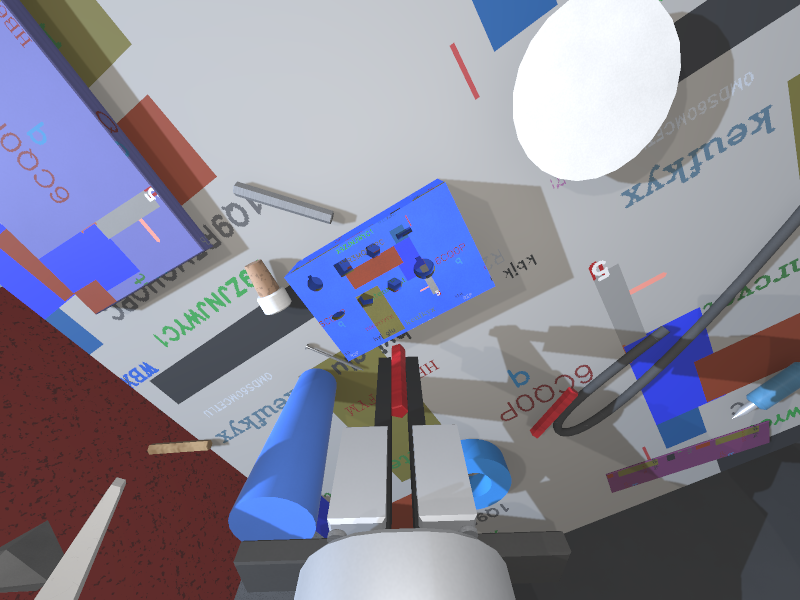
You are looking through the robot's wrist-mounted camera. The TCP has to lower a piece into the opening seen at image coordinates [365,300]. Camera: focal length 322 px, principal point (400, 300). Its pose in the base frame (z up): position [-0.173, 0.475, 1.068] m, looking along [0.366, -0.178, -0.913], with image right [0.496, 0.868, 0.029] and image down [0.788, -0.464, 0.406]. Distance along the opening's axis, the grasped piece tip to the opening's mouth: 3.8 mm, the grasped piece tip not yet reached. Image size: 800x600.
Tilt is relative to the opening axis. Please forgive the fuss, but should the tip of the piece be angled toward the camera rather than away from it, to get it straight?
No
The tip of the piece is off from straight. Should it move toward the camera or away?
away
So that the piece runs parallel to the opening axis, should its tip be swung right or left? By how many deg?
left, 0.4 deg
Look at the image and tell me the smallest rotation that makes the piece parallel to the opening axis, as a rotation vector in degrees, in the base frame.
[-2, -2, 0]
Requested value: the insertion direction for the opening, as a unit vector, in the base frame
[0.00, 0.00, -1.00]
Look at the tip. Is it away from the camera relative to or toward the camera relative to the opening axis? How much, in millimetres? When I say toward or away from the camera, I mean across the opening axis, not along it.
away, 28.7 mm
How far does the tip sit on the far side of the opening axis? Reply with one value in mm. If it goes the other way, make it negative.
28.7
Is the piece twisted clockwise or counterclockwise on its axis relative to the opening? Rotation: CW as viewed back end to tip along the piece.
clockwise
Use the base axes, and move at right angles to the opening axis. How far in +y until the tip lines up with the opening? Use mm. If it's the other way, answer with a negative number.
-0.6
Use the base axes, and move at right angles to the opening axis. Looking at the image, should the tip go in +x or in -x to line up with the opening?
-x
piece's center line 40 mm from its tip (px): (398, 397)
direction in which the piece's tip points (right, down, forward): [-0.02, -0.44, 0.90]
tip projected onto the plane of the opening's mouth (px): (397, 345)
